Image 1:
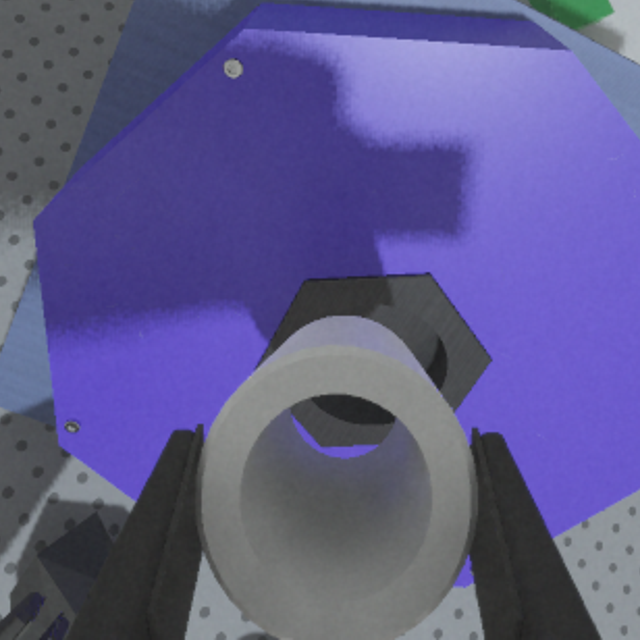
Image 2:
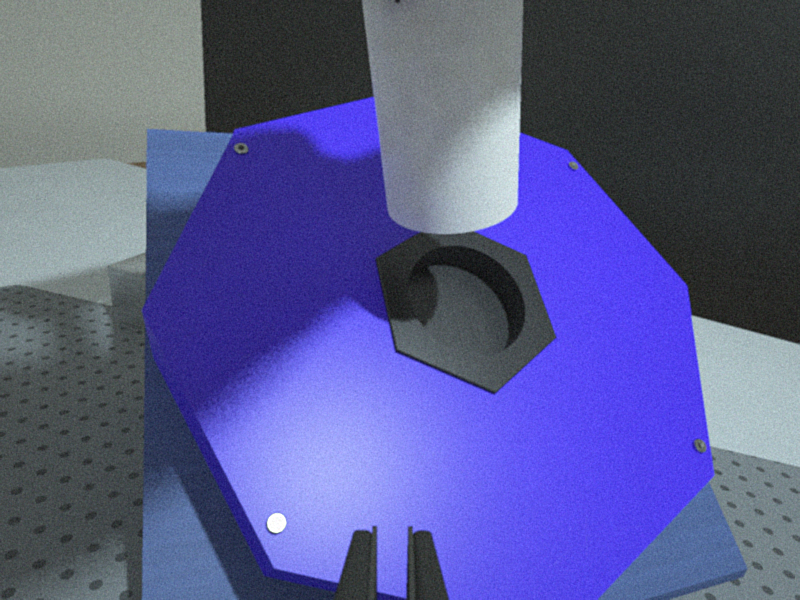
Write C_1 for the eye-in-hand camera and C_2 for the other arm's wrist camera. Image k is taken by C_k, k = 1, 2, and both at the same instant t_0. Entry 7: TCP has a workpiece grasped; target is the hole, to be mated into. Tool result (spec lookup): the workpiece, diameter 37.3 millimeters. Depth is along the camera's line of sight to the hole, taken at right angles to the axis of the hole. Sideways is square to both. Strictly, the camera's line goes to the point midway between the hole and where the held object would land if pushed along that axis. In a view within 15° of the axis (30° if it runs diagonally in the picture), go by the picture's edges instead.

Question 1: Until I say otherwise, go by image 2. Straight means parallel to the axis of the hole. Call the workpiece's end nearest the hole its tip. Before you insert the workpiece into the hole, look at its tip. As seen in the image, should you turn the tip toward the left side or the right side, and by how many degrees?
The left side, 30.9 degrees

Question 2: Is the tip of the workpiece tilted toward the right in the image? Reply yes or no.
yes

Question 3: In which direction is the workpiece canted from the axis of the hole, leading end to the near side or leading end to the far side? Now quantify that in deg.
12.0° to the near side

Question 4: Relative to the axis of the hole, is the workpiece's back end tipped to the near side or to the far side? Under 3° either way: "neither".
far side
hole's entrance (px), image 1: (372, 367)
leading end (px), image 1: (344, 399)
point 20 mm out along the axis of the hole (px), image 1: (375, 420)
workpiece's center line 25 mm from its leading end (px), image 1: (342, 423)
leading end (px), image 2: (451, 202)
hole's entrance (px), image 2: (468, 297)
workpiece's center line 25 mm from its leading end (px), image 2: (447, 116)
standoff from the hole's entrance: 33.4 mm
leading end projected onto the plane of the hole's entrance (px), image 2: (416, 264)
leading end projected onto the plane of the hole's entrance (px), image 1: (344, 311)
